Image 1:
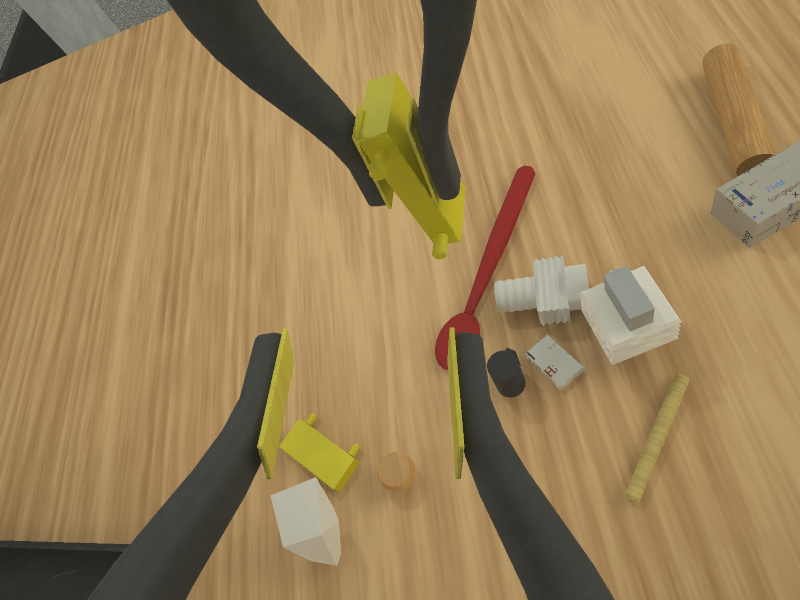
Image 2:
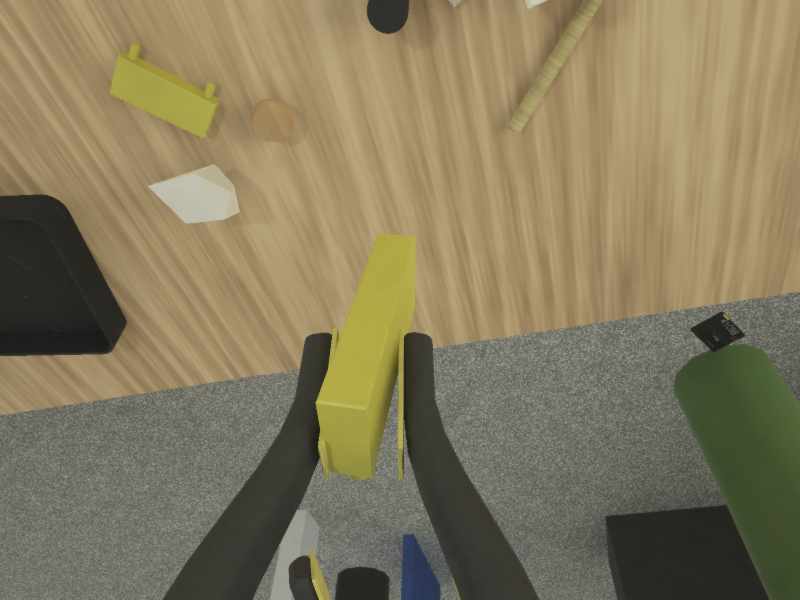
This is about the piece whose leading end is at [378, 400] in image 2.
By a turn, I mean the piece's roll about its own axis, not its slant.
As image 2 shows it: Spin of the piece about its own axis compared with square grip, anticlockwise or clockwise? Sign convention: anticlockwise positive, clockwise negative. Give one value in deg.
-10
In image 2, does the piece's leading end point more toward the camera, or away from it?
away
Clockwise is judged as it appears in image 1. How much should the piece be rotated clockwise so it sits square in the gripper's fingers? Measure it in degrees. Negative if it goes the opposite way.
10
